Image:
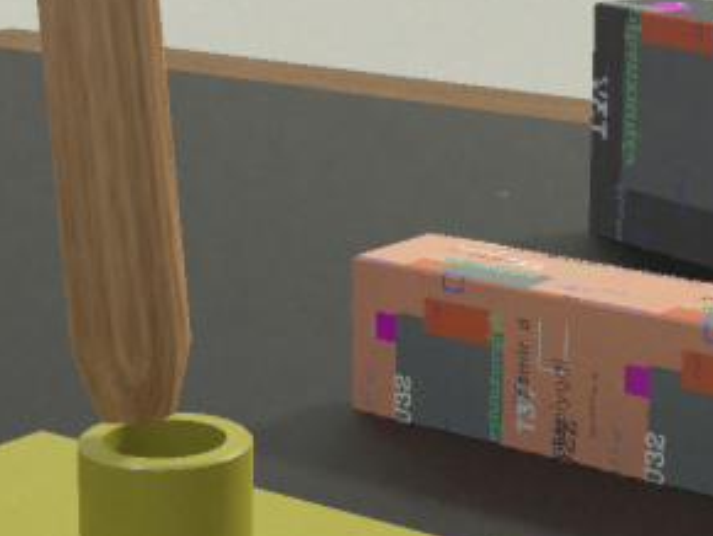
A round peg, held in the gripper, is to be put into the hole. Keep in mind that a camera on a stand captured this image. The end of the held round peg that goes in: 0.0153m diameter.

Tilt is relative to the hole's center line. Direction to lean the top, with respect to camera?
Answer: Toward the camera.
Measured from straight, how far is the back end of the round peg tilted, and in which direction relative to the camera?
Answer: 7°, away from the camera
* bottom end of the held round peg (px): (137, 416)
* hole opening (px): (164, 438)
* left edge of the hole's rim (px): (102, 440)
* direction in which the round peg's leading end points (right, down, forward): [0.08, 0.99, 0.10]
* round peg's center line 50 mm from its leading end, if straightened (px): (130, 30)
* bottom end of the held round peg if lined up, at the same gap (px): (164, 414)
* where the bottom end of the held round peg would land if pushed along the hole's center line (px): (138, 440)
